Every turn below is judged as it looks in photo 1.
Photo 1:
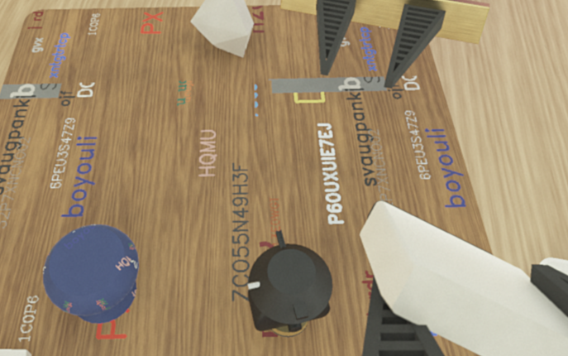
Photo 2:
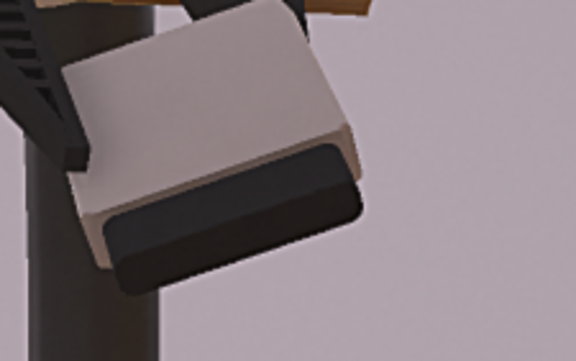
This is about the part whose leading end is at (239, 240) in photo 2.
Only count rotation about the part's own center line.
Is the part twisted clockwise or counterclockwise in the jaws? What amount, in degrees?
26° clockwise
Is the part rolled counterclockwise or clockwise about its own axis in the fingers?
clockwise
